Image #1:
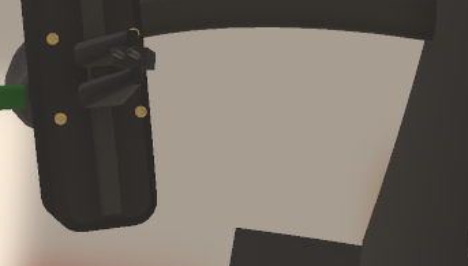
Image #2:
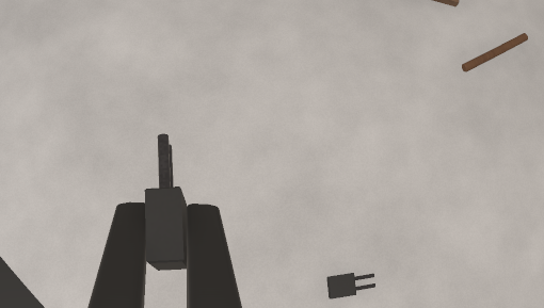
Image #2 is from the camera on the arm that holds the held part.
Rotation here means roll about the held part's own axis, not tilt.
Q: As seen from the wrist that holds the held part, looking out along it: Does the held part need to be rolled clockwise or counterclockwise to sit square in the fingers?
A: Clockwise
